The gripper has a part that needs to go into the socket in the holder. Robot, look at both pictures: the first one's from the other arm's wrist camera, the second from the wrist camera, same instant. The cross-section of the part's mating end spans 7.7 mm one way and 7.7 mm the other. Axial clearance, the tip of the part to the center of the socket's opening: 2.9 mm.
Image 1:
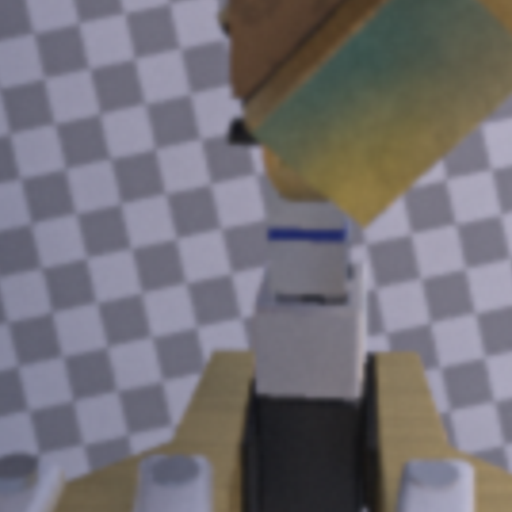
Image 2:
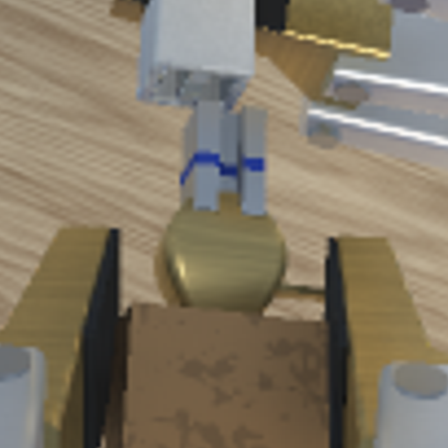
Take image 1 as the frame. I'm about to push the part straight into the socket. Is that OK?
No. Move the part 4 mm away from the camera. Then guide it straight in.

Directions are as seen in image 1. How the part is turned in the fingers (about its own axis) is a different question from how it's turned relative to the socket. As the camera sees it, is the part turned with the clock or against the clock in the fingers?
with
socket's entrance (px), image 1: (312, 283)
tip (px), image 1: (310, 276)
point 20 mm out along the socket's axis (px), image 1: (311, 111)
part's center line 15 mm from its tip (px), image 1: (310, 143)
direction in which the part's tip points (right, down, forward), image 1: [-0.01, 0.94, 0.35]
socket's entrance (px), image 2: (193, 89)
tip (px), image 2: (224, 116)
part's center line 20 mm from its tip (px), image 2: (218, 294)
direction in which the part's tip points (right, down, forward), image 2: [0.04, -0.85, 0.53]
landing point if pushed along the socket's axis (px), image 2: (225, 92)
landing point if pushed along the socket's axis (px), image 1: (311, 300)
